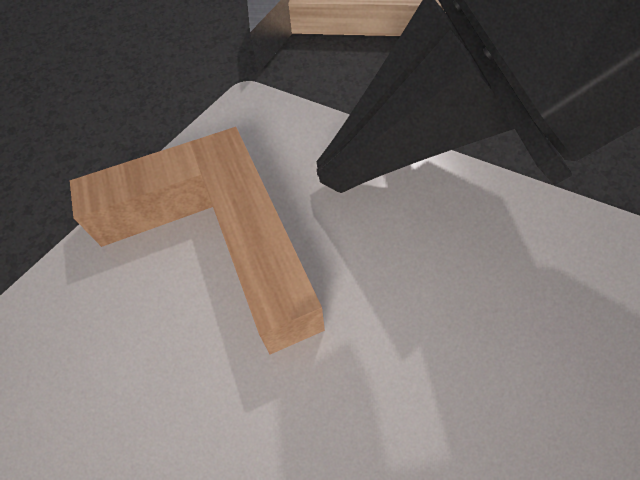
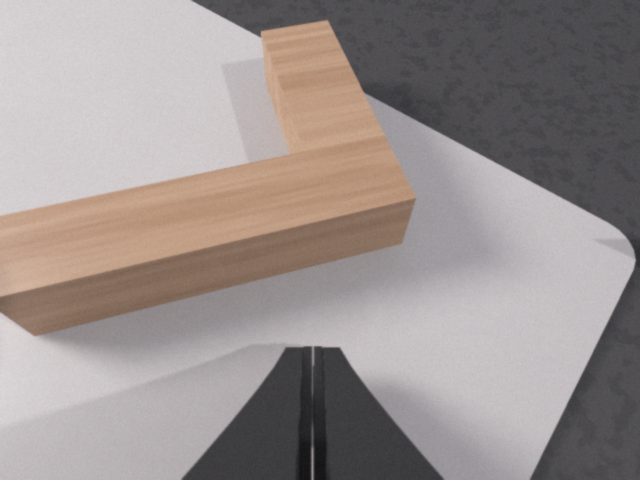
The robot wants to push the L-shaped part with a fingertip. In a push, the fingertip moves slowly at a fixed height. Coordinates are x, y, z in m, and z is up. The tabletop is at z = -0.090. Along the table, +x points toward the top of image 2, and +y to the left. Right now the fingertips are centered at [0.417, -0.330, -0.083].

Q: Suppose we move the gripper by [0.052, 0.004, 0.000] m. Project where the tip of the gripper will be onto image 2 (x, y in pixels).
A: [300, 211]

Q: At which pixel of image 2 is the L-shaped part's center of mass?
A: [255, 183]

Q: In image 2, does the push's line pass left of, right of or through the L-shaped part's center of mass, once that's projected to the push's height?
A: Right of it

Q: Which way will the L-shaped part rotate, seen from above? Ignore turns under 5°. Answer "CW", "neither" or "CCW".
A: CCW
